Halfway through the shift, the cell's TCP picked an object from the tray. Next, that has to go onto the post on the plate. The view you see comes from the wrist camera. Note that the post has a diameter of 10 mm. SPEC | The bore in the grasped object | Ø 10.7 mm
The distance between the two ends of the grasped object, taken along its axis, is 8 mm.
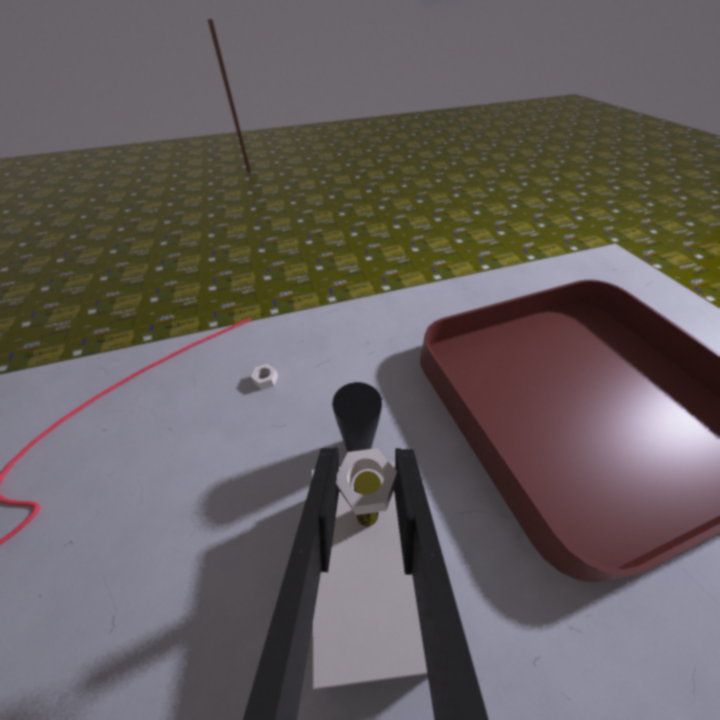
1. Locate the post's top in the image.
(367, 484)
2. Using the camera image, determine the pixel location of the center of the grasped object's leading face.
(367, 485)
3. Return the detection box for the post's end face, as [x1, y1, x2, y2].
[354, 470, 381, 498]
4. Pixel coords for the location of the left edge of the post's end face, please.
(354, 483)
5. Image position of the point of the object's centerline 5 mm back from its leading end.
(366, 480)
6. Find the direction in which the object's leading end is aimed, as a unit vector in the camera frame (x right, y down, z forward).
[0.11, 0.63, 0.77]
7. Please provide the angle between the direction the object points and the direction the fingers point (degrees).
54
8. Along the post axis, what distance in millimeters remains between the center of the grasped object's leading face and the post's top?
11.5 mm
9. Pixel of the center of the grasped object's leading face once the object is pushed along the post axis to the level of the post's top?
(367, 497)
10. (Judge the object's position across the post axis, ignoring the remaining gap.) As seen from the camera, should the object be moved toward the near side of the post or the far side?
far
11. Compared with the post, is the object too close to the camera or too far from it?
Too close
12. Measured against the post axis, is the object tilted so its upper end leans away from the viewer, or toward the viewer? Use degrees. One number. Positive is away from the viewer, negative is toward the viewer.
0
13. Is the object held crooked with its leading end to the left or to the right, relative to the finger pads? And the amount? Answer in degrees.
5° right
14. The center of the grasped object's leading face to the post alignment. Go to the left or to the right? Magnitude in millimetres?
0.1 mm left
